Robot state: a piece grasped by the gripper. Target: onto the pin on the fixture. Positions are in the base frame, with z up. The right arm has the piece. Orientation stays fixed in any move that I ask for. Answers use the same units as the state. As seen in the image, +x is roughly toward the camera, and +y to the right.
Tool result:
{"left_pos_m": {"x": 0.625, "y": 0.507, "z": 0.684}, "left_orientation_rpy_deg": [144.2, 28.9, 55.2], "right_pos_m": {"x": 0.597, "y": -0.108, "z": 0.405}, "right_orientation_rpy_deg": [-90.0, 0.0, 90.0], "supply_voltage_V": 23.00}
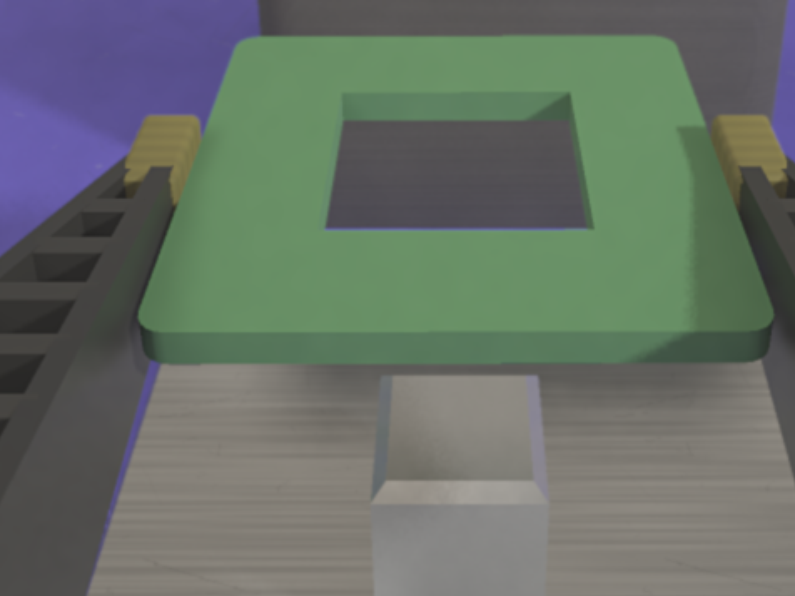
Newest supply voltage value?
23.00 V
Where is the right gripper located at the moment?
{"x": 0.597, "y": -0.108, "z": 0.405}
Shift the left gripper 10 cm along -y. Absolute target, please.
{"x": 0.625, "y": 0.407, "z": 0.684}
